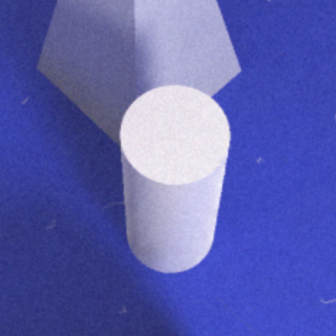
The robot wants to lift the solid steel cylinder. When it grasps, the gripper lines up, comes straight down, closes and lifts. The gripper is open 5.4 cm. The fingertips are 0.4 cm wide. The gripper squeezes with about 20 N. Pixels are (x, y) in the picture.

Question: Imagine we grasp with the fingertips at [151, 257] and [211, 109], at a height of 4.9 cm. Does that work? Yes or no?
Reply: Yes
